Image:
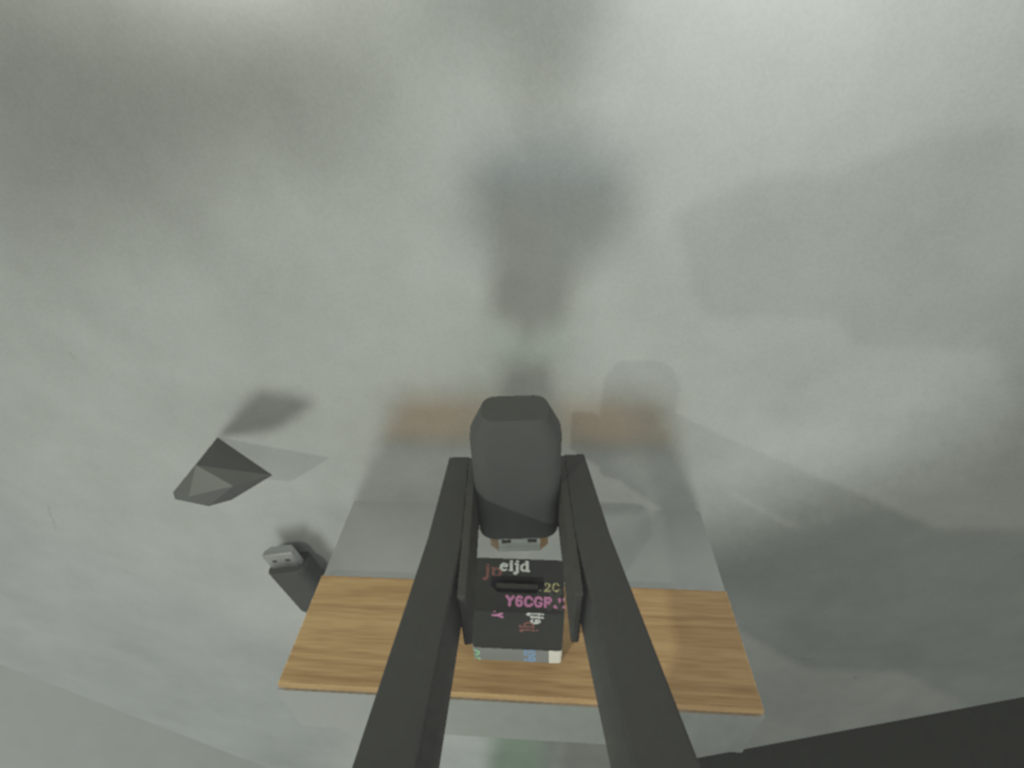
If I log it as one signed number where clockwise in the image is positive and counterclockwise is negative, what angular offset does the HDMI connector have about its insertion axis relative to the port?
-4°
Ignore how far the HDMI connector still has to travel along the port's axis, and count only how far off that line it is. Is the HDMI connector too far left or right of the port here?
right
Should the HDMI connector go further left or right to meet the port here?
left
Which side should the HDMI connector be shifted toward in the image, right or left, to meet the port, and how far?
Left, 1.0 mm
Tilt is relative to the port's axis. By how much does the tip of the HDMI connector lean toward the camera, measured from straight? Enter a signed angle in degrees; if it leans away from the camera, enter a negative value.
-2°
